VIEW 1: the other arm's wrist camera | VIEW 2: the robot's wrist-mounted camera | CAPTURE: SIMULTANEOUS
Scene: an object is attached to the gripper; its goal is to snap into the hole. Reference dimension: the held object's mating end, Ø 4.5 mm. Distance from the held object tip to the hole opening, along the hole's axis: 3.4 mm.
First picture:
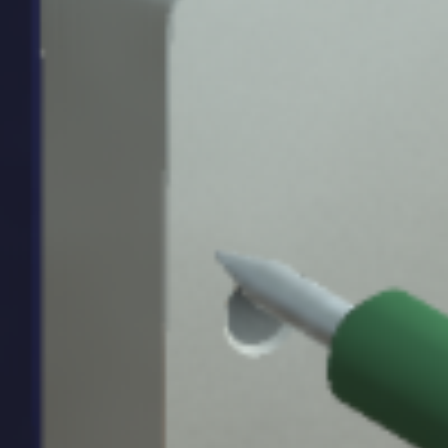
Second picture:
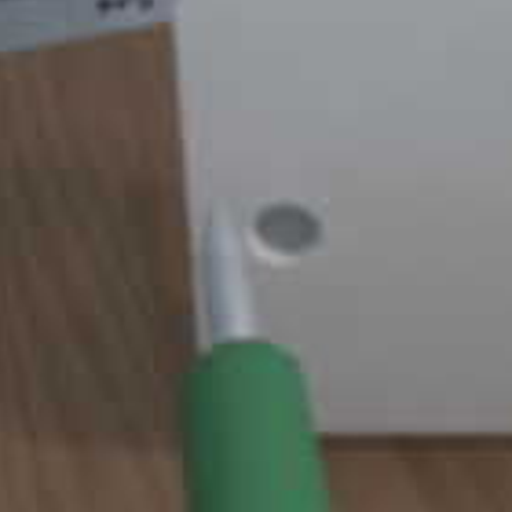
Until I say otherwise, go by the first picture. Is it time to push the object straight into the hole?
Not yet. Swing the object's tail end 4 degrees toward the top of the picture and 16 degrees nearer to the camera, pivoting on its leading end. Shift the object 3 mm toward the bottom of the picture and 10 mm further from the camera. Then slide it straight in.
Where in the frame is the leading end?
x=216, y=254
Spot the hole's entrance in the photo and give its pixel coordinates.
x=262, y=311
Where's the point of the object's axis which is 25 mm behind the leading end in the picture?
x=405, y=366
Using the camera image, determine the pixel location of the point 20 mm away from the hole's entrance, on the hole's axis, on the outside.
x=379, y=370
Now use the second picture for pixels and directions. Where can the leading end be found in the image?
x=213, y=200
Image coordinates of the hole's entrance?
x=284, y=235
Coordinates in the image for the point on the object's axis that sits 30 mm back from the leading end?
x=254, y=485
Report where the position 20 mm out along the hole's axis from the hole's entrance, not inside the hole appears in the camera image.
x=277, y=379
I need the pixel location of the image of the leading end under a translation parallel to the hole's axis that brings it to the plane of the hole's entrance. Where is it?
x=217, y=181
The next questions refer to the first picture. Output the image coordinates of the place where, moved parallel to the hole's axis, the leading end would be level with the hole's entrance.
x=198, y=245
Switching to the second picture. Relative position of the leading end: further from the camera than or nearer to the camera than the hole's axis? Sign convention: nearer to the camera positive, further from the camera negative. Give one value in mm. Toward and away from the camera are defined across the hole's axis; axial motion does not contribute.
+7
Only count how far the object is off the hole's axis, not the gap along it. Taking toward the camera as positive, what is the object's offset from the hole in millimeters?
7 mm
